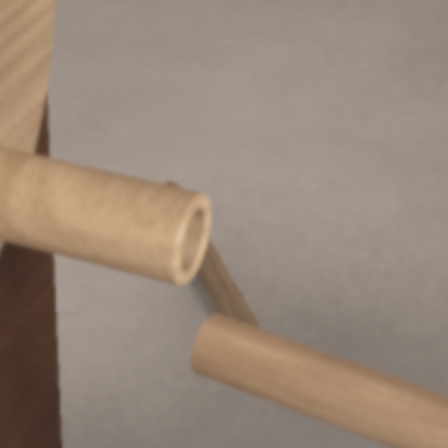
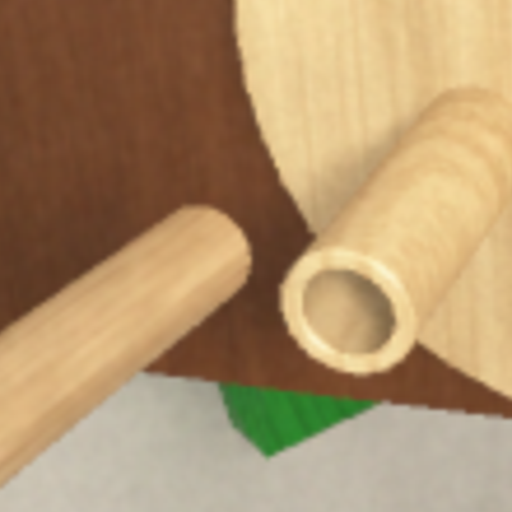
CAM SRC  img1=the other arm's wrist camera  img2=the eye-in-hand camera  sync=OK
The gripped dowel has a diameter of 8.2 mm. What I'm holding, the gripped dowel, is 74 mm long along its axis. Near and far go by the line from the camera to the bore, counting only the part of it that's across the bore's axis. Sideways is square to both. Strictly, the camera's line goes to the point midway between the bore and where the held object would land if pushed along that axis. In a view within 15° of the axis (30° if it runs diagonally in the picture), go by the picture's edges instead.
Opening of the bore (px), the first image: (194,240)
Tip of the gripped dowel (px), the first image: (207,343)
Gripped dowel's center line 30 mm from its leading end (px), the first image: (429,425)
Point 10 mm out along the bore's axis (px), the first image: (268,258)
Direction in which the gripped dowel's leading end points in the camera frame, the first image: [-0.84, -0.33, 0.44]
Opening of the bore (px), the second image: (346,314)
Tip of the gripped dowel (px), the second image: (203,253)
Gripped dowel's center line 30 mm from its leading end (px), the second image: (13,397)
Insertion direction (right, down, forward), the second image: [0.22, -0.47, 0.86]
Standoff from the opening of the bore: 5.0 mm
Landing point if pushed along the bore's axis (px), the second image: (229,226)
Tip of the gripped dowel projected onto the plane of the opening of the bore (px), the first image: (170,333)
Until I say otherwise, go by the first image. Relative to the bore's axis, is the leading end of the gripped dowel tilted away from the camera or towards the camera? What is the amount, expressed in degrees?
Away, 7°
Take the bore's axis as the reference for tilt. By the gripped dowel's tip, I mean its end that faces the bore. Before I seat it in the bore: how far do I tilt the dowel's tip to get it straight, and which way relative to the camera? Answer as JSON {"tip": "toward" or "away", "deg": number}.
{"tip": "toward", "deg": 7}
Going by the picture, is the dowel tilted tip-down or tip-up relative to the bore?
tip-up
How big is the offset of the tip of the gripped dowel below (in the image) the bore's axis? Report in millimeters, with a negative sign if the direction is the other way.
12.3
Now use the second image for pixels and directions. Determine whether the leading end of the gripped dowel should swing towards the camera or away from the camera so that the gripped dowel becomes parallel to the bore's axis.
Towards
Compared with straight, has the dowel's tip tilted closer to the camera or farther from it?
Farther from the camera.
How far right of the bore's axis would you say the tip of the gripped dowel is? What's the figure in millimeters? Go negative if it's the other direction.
-12.3
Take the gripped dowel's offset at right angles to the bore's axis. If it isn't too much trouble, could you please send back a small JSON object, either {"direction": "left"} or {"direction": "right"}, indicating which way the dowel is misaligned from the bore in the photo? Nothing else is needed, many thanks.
{"direction": "left"}
